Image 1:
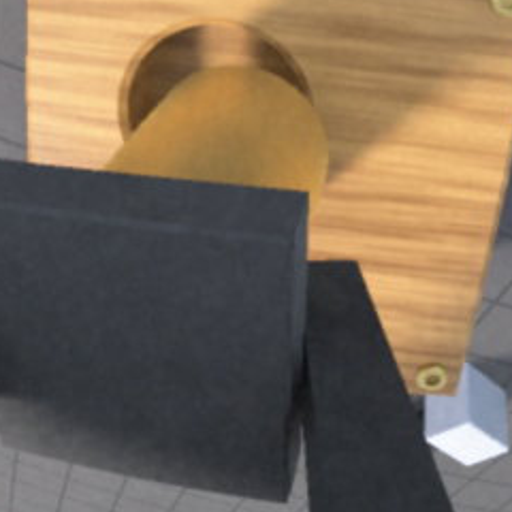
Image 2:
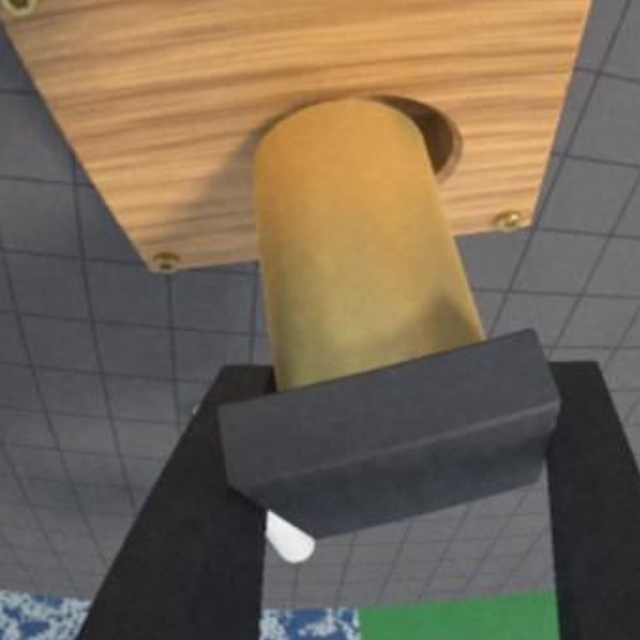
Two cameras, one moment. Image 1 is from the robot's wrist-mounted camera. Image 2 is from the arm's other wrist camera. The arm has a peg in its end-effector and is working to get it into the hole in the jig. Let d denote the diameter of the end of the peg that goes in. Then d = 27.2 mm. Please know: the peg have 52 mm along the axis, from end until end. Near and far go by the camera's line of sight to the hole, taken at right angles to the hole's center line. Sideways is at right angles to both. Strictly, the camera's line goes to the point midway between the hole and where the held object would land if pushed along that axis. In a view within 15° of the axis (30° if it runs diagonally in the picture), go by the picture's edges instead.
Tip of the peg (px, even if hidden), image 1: [241, 146]
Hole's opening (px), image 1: [213, 116]
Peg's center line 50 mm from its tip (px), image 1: [124, 353]
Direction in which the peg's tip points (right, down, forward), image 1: [0.19, -0.36, 0.91]
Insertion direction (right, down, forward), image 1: [0.10, -0.30, 0.95]
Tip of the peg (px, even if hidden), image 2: [337, 157]
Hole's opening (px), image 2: [368, 160]
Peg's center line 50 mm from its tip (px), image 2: [409, 472]
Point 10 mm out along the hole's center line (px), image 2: [374, 212]
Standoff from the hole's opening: 2 mm
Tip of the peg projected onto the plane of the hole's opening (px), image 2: [336, 149]
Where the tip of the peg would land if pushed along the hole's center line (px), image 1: [243, 142]
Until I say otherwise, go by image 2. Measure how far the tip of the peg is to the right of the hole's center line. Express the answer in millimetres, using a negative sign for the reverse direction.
-5
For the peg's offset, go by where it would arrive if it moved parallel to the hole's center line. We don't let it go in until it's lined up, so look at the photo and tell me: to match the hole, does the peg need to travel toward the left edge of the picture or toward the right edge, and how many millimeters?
Toward the right edge, 5 mm
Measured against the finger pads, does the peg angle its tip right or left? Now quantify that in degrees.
Left, 15°
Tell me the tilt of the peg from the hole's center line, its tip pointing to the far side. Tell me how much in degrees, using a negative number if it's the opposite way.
5
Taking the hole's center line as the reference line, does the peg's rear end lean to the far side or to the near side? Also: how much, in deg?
Near side, 5°
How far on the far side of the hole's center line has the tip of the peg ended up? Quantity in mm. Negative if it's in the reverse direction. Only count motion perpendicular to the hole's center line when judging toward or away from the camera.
-4
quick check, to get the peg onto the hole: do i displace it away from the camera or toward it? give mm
away from the camera, 4 mm
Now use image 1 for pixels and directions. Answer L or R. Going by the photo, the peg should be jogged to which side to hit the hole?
L
